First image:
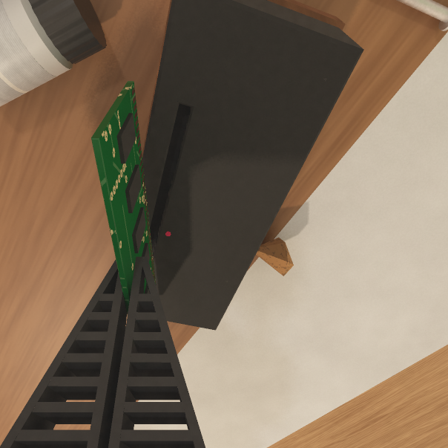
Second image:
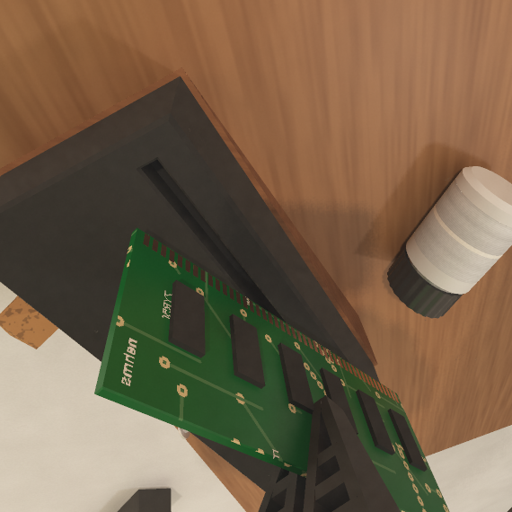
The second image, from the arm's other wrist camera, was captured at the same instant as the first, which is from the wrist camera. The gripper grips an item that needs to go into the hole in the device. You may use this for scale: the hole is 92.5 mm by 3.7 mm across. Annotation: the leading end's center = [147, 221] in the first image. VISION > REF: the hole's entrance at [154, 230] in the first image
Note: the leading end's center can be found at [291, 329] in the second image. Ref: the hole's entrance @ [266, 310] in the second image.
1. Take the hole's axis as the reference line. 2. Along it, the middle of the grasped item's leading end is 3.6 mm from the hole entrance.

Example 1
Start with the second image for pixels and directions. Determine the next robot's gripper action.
Swing the item's back end 2.2 degrees to the left, pivoting on its leading end. Roll it 15.6 degrees clockwise, as seen from its back end. Shift the item 5.3 mm to the left and 4.2 mm toward the viewer. Then guide it straight in.
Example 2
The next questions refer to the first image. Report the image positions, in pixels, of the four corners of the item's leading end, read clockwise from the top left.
[129, 89], [135, 89], [158, 303], [154, 303]
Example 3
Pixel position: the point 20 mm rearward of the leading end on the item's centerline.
[136, 259]
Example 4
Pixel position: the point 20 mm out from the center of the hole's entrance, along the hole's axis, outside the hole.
[148, 267]
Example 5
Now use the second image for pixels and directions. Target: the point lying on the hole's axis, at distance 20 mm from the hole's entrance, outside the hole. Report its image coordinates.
[275, 380]
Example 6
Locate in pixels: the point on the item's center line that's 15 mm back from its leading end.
[304, 380]
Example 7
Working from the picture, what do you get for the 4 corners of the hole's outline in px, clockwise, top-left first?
[141, 170], [157, 161], [346, 400], [335, 405]
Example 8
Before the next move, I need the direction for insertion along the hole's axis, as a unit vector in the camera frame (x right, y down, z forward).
[-0.19, -0.48, 0.85]
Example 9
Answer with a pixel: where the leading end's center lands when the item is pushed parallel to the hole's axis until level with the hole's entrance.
[289, 318]
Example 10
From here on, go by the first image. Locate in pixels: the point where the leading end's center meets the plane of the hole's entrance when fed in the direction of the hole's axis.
[148, 215]
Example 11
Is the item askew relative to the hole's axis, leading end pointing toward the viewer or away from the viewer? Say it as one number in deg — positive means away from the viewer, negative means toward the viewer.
+0.3
